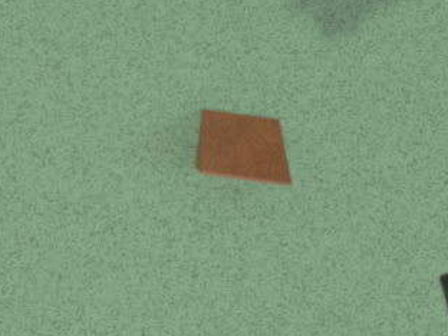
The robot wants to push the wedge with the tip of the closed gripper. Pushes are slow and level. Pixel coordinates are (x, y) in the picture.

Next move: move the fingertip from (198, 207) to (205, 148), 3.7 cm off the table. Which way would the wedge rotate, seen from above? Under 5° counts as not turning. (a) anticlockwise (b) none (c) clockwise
c
